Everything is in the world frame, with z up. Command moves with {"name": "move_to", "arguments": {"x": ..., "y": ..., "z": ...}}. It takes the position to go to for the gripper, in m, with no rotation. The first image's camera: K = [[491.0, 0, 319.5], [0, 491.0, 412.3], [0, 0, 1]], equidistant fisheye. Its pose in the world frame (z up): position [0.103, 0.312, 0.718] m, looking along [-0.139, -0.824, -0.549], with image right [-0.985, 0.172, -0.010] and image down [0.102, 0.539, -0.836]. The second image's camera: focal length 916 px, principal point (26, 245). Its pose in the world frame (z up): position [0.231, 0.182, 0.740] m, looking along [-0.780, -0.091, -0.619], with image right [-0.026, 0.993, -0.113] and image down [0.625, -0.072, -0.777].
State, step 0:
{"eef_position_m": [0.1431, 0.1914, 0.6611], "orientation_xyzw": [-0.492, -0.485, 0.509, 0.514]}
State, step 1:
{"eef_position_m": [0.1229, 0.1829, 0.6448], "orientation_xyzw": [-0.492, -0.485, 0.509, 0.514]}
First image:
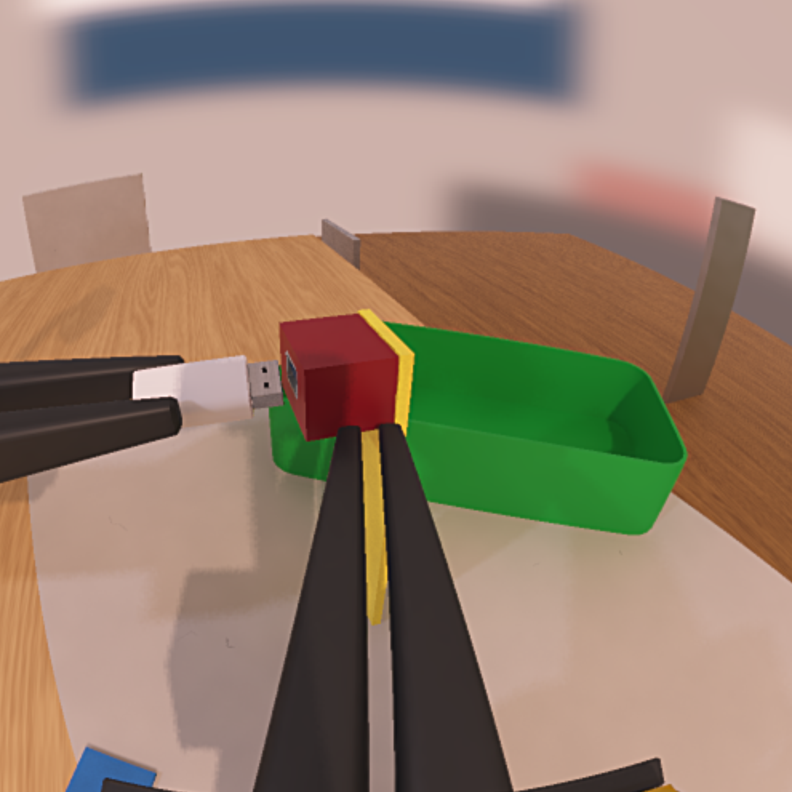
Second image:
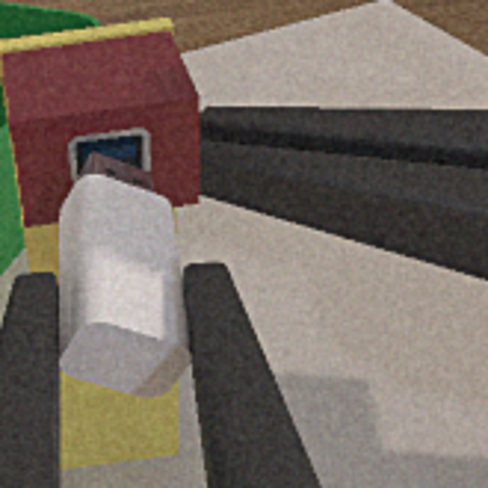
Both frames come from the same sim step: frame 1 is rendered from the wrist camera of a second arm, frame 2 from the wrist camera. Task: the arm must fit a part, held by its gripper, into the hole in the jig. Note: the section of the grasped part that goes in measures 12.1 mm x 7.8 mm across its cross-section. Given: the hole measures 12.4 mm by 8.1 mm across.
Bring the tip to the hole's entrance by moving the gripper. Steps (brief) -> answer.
Now at [0.1229, 0.1829, 0.6448]
Move by [-0.0034, -0.0003, 0.0023]
x: 0.1229 - 0.0034 = 0.1195
y: 0.1829 - 0.0003 = 0.1826
z: 0.6448 + 0.0023 = 0.6471
Final answer: {"name": "move_to", "arguments": {"x": 0.1195, "y": 0.1826, "z": 0.6471}}
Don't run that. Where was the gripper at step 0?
[0.1431, 0.1914, 0.6611]
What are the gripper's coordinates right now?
[0.1229, 0.1829, 0.6448]
